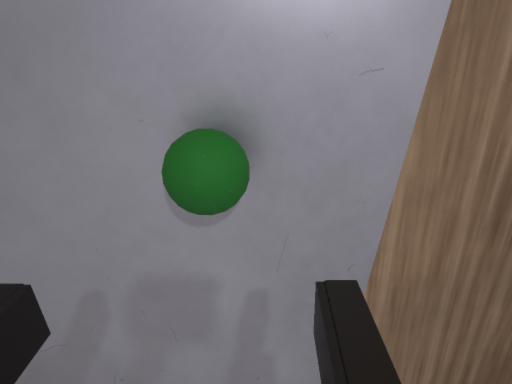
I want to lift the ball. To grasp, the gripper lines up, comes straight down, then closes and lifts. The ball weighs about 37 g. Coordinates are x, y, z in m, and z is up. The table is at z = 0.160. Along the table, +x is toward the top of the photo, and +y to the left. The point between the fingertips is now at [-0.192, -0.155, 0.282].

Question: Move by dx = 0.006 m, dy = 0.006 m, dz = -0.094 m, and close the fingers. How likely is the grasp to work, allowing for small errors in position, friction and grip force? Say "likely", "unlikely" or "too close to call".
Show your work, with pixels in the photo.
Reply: Open fingertips: [130, 176] and [281, 172]
Their height above the table: 0.029 m
Way in: clear.
The fingers overlap it by 0.020 m from their tips.
Width at the pads: 0.047 m
Once gripped, the pads press on it about 10° from head-on.
Weight: about 37 g
Center of mass: [206, 172], 0.001 m horizontally from the middle of where it's gripped
The pads can hold that.
Answer: likely

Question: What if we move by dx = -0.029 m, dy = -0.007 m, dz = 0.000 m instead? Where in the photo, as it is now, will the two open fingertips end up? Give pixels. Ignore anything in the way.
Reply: [85, 372] and [329, 372]

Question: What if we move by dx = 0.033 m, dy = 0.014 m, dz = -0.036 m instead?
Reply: [39, 168] and [269, 162]

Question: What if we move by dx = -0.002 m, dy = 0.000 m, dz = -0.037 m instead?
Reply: [97, 246] and [302, 243]

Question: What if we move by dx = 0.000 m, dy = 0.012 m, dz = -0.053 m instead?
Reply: [87, 222] and [273, 219]

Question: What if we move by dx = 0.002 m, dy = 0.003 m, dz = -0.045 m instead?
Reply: [98, 228] and [294, 225]

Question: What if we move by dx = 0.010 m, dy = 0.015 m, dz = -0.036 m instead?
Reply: [53, 223] and [266, 219]
